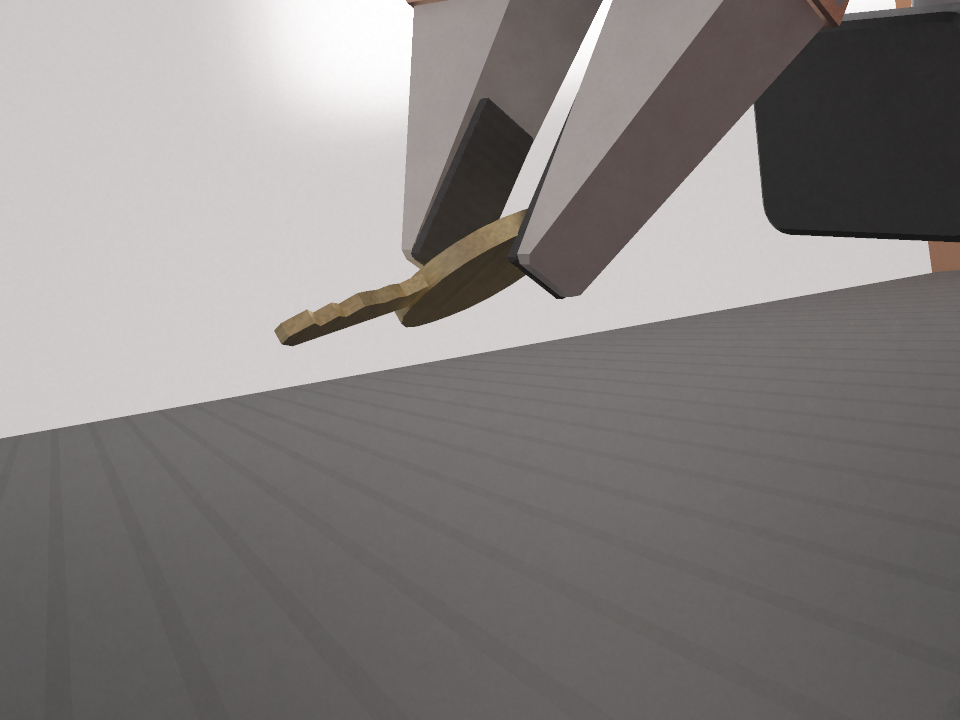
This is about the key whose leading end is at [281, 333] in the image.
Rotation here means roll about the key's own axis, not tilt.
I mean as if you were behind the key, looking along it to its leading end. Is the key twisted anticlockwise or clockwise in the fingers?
clockwise

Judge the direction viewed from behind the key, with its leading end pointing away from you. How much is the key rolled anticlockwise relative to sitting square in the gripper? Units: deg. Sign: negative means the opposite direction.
-31
